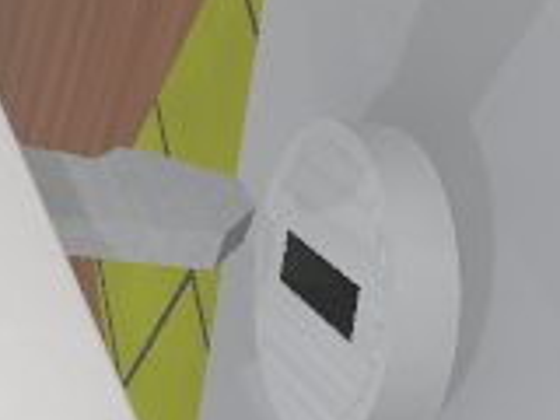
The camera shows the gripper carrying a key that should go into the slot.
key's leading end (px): [241, 209]
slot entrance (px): [318, 283]
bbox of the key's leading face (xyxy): [227, 177, 256, 241]
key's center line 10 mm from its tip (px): [71, 189]
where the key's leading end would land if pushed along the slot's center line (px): [282, 213]
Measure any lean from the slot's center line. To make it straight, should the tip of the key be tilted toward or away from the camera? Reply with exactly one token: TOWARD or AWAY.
TOWARD
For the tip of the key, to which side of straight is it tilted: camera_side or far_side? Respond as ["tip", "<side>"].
["tip", "far_side"]
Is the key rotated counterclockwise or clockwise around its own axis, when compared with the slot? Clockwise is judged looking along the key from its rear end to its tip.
clockwise
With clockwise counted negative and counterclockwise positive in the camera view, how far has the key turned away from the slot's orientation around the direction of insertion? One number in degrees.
-18°
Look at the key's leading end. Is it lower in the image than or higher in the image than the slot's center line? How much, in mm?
3 mm higher
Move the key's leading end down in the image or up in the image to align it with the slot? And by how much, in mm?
3 mm down
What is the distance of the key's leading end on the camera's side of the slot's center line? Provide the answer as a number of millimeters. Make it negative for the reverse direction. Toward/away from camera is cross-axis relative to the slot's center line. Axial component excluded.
-5
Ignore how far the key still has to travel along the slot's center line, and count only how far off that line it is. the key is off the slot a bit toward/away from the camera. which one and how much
away, 5 mm
